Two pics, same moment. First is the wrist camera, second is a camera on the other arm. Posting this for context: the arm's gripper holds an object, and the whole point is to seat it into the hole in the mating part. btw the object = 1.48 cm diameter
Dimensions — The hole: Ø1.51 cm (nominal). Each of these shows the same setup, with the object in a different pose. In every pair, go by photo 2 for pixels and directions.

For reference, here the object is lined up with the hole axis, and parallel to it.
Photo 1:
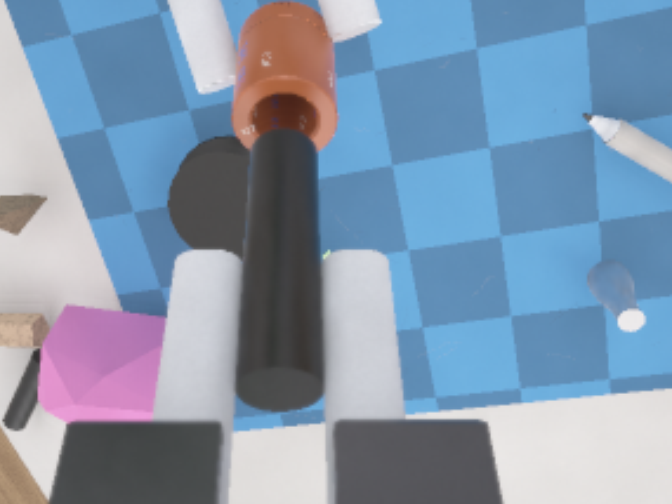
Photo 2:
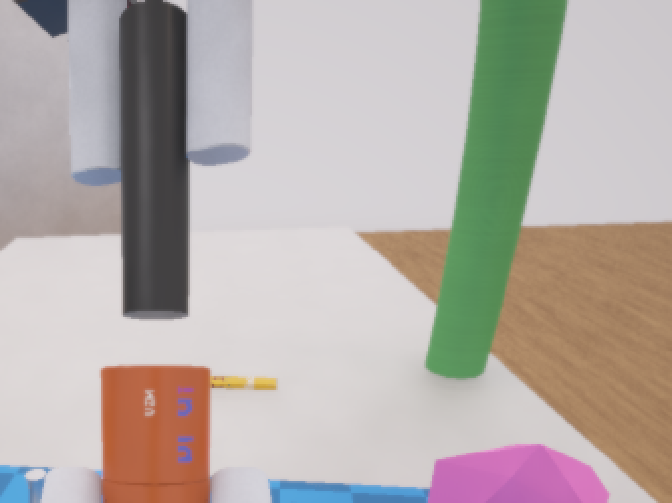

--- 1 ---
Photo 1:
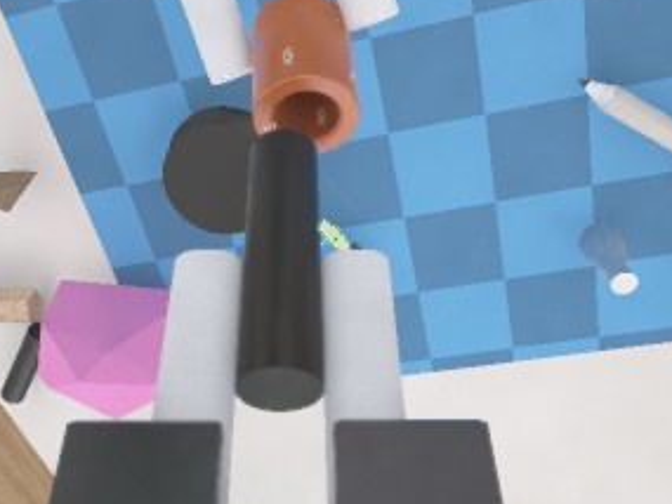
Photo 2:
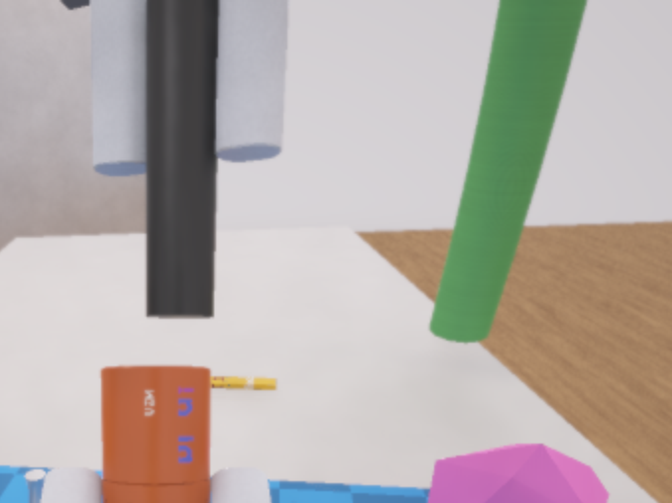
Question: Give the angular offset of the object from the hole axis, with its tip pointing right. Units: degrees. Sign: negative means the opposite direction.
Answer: -1
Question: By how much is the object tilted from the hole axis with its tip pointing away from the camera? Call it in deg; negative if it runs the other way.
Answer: 5
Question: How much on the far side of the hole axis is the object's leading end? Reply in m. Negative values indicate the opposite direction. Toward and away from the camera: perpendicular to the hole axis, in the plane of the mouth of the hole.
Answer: -0.0019
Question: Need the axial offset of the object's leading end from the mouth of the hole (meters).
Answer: 0.0107 m

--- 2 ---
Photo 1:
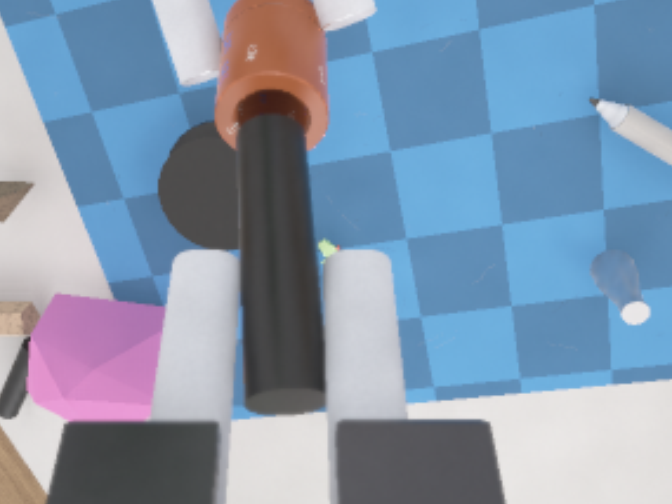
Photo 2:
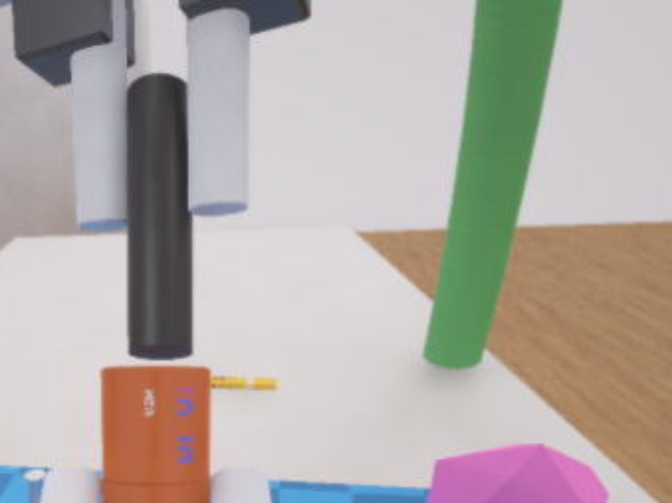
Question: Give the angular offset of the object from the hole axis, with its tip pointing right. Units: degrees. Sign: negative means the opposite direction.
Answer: 0
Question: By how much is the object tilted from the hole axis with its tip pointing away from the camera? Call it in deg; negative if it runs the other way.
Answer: -9
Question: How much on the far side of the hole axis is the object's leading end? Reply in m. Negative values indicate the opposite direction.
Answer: 0.0017
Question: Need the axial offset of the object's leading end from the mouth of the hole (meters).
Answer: 0.0033 m

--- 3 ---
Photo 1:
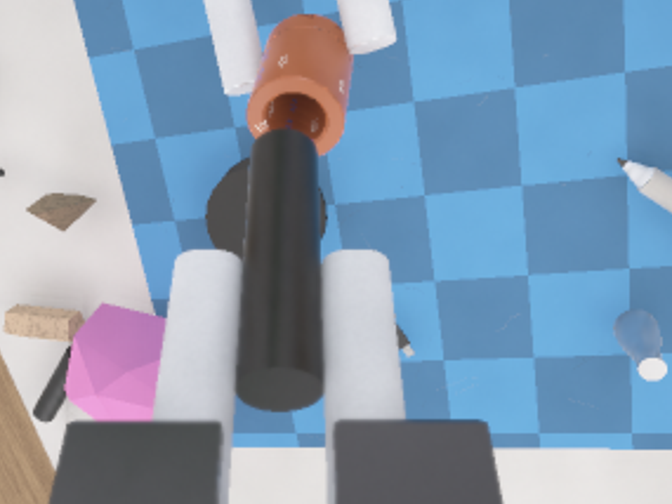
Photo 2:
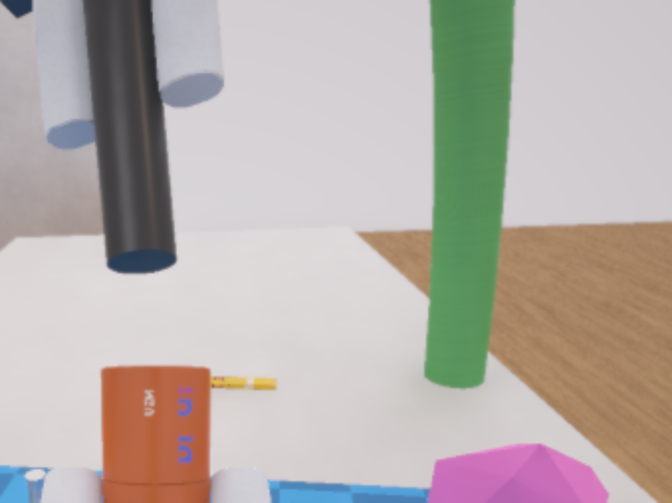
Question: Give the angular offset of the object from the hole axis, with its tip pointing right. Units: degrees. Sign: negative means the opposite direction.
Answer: 5
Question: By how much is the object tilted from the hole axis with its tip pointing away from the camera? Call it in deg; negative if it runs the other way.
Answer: -6
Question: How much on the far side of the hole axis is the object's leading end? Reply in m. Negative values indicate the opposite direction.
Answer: -0.0051
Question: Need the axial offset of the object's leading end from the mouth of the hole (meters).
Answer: 0.0212 m

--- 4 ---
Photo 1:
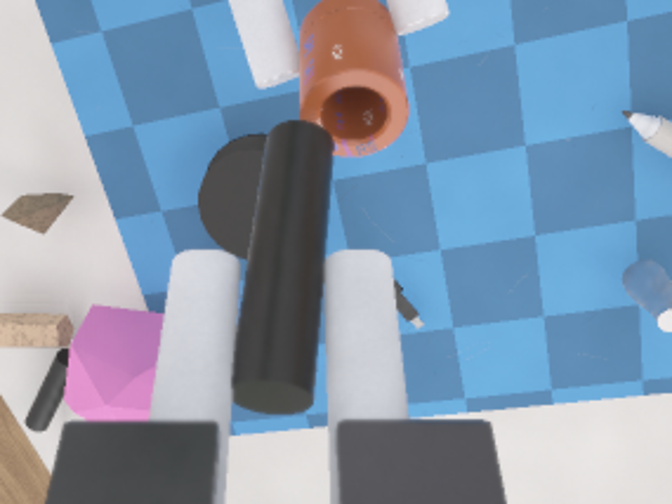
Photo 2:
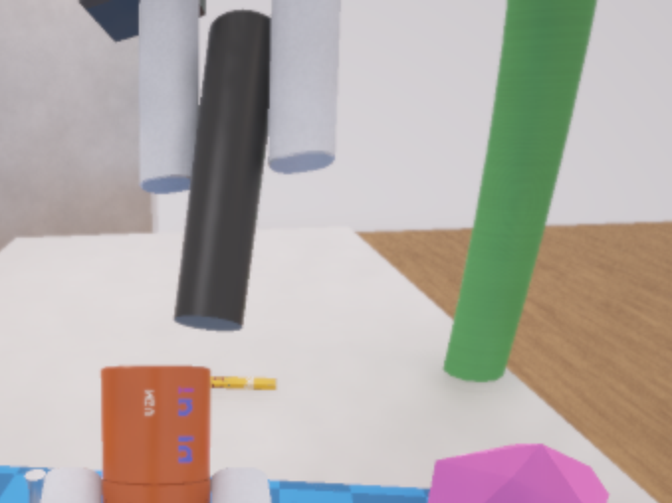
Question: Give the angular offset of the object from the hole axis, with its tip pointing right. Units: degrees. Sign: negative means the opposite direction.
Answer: -7
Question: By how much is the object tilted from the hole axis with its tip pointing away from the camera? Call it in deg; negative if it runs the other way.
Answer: -3
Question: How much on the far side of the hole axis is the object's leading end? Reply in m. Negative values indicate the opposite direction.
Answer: -0.0044
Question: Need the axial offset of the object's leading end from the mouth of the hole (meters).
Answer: 0.0089 m

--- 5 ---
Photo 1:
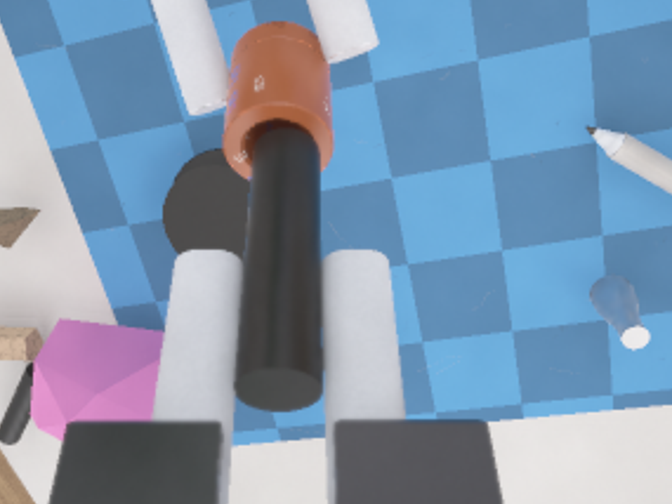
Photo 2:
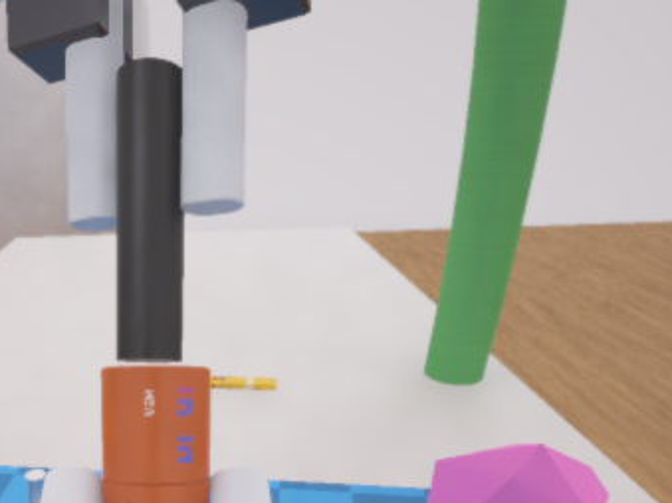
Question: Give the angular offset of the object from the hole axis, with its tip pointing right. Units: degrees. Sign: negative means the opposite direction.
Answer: -1
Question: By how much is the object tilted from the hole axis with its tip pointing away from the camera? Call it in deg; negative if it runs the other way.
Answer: 0
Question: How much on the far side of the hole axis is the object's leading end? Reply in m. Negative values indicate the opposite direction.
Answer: 0.0011
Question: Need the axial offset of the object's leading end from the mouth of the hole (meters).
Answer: 0.0016 m
